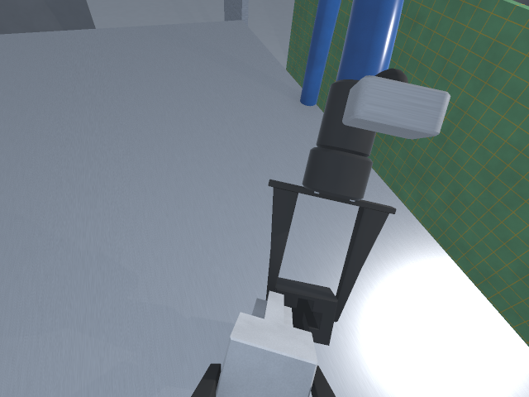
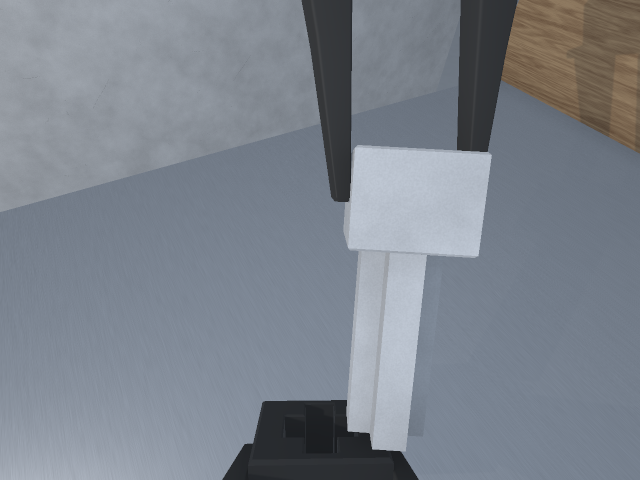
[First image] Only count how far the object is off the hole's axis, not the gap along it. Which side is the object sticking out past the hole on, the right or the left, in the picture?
left
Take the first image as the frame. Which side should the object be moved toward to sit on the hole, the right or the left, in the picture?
right
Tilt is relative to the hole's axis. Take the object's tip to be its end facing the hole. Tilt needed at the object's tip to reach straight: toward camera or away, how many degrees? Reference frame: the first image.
Toward, 2.0°
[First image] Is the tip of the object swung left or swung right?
It's swung right.
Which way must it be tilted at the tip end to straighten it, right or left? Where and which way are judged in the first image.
left
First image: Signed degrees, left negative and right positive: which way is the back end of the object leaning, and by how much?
-2.5°
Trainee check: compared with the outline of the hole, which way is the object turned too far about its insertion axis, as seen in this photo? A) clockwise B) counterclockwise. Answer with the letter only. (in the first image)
A
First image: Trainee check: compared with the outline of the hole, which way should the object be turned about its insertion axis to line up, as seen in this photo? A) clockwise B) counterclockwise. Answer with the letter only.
B
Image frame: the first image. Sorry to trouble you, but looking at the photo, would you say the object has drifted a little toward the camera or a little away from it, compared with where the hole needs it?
toward
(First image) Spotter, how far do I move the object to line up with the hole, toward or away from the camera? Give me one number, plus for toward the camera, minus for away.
-12.5 mm
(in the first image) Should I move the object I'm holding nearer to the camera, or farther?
I should move it farther.
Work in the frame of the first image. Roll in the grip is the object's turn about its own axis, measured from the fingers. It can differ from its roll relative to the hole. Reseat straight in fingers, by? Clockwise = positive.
-13.5°
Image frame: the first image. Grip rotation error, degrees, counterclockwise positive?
-13.5°
